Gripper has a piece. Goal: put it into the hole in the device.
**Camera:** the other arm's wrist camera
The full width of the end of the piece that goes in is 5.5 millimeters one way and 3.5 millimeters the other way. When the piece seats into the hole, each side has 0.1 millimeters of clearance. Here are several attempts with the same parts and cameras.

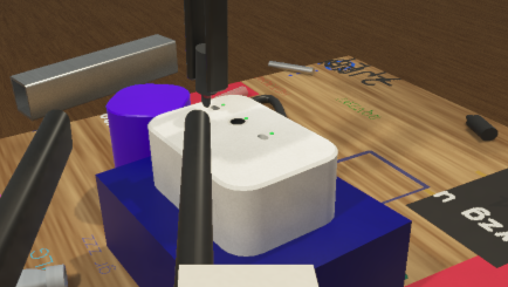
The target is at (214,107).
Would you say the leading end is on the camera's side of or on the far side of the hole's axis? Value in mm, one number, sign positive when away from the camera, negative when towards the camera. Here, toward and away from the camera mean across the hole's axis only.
-4.1
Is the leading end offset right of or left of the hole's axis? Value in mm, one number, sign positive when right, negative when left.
-4.1
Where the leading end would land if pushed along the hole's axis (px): (206,112)
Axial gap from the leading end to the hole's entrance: 3.3 mm

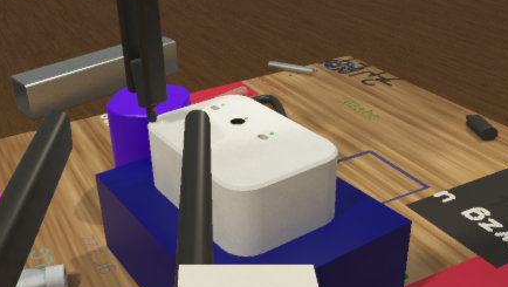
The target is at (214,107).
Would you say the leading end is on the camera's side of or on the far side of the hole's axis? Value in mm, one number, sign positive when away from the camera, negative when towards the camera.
-10.6
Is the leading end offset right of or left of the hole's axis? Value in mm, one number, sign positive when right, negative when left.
-29.2
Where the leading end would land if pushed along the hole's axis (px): (152,122)
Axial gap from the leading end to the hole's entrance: 0.5 mm

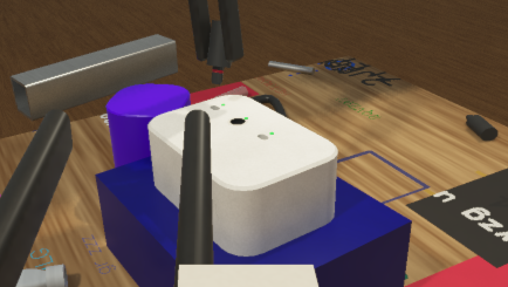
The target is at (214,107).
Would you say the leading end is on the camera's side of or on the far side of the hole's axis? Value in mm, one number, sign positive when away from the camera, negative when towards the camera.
0.6
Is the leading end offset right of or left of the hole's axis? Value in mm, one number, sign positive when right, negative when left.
1.2
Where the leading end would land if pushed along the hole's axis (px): (217,107)
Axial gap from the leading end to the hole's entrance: 11.7 mm

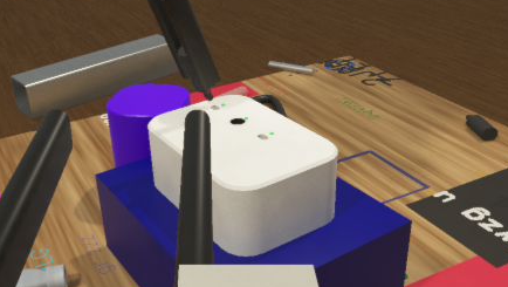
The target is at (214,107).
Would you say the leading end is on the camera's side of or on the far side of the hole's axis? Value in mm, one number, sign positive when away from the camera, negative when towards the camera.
2.3
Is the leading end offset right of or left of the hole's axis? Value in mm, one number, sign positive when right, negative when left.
-2.2
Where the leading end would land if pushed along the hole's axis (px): (210,106)
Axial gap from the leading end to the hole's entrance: 3.7 mm

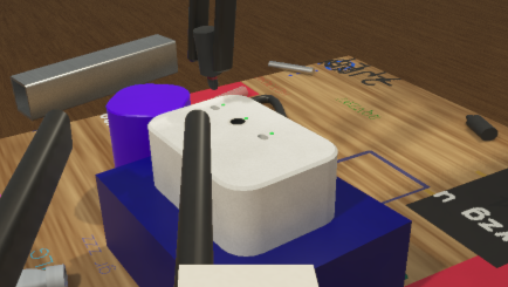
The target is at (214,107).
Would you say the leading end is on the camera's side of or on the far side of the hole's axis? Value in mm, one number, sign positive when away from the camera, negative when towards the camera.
-0.1
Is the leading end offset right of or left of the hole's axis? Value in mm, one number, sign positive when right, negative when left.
0.0
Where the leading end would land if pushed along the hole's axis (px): (215,107)
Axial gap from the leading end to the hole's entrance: 9.8 mm

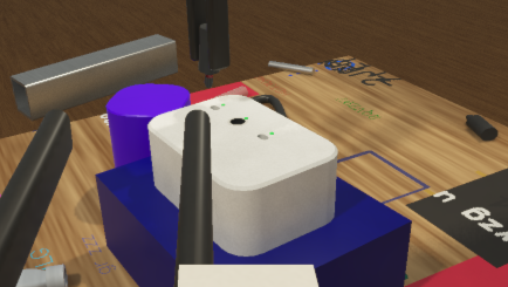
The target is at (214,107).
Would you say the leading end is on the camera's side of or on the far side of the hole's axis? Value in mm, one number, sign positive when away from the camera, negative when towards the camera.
2.8
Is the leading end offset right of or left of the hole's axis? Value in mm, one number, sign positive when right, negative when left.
-2.5
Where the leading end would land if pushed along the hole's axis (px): (209,105)
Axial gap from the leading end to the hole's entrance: 9.8 mm

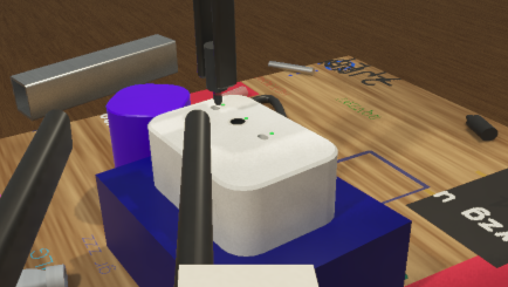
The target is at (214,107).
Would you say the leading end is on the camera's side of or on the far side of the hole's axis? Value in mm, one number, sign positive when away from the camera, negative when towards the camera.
-2.1
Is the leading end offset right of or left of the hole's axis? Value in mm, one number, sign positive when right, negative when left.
1.5
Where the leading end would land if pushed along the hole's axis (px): (218,109)
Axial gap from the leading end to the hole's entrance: 2.9 mm

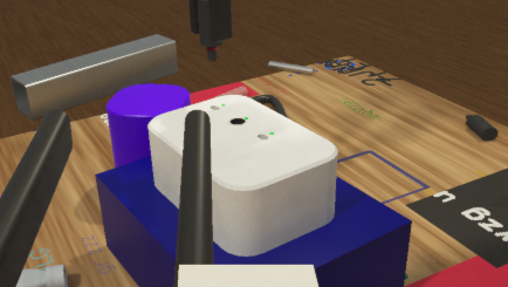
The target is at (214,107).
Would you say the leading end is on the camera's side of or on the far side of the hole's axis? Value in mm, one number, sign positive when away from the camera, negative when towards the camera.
0.0
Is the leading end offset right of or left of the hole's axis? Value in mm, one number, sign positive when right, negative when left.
0.0
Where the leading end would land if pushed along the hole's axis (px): (214,107)
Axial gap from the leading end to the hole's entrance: 23.6 mm
